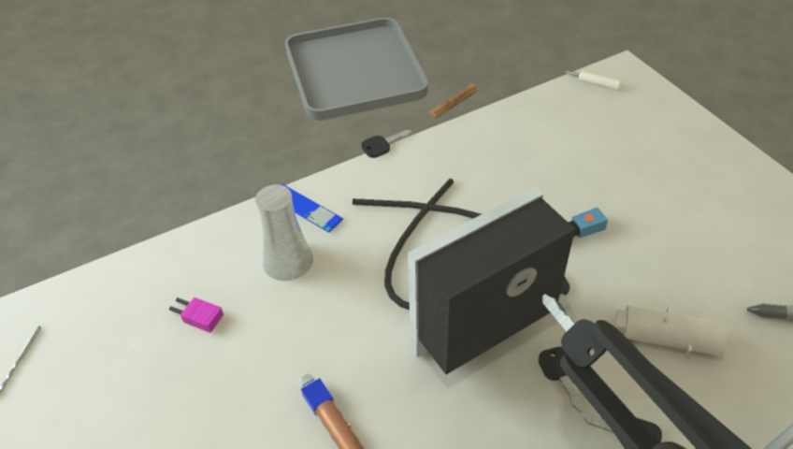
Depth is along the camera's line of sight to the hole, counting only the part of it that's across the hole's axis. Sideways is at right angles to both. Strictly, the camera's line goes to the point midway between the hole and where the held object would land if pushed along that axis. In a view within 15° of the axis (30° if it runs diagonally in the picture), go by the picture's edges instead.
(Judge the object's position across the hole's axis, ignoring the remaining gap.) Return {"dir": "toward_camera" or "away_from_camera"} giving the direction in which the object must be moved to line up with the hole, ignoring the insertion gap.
{"dir": "away_from_camera"}

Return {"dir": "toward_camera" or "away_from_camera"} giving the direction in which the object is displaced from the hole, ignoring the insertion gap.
{"dir": "toward_camera"}

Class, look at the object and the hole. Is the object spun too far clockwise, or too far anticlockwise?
anticlockwise

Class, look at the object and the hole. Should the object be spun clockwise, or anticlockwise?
clockwise

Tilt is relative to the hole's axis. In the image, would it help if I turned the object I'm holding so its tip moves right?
No

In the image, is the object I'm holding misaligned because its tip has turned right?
Yes

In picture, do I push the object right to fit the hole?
No
